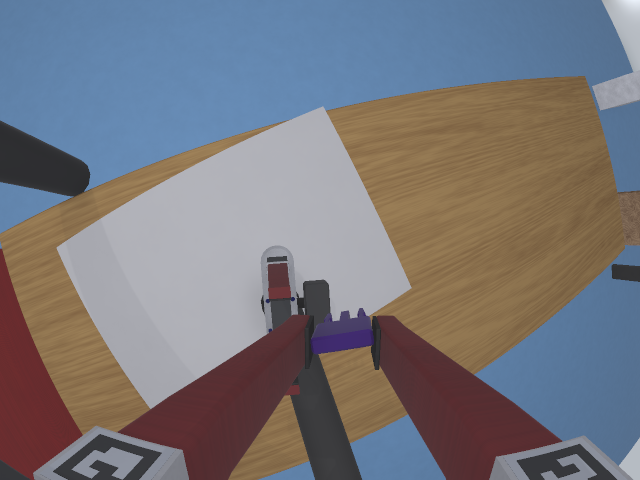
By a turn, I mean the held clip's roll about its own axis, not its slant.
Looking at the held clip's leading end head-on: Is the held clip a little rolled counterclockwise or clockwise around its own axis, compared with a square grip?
Clockwise
